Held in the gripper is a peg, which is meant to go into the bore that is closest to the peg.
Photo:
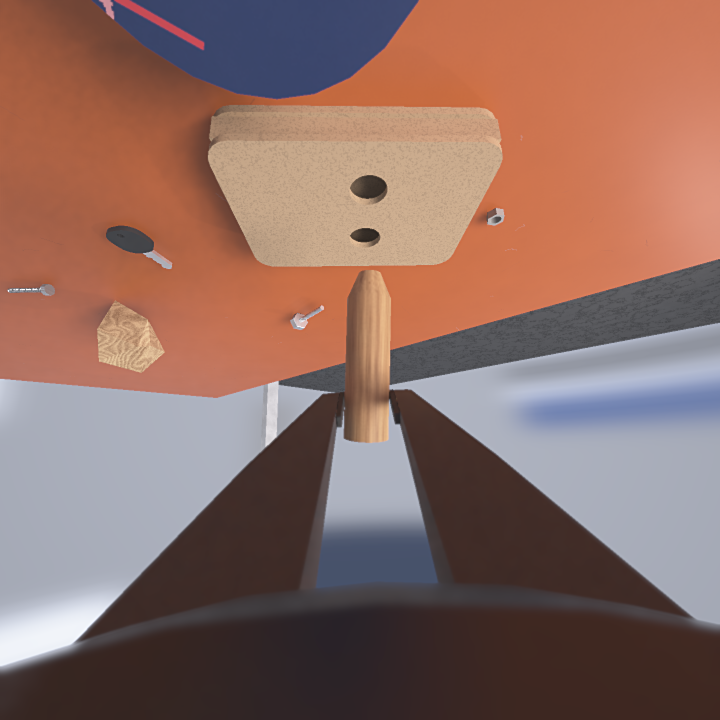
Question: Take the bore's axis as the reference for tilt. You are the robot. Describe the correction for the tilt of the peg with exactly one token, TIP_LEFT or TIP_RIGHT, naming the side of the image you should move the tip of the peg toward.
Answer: TIP_LEFT
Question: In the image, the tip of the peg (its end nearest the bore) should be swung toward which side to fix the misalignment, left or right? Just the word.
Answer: left
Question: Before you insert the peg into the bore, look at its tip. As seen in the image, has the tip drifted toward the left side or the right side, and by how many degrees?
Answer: The right side, 4 degrees
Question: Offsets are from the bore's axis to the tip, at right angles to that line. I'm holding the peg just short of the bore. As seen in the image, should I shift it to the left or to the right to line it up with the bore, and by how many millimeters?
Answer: To the right, 1 mm
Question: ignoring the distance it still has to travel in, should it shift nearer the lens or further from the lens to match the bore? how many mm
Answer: further from the lens, 8 mm
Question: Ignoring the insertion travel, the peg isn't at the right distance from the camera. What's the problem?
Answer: It's too close to the camera.
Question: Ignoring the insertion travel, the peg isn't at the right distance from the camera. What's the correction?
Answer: Move it farther from the camera.
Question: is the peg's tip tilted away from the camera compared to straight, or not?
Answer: no
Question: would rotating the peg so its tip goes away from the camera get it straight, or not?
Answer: yes
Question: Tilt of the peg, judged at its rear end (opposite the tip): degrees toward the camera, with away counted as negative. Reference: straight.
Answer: -12°
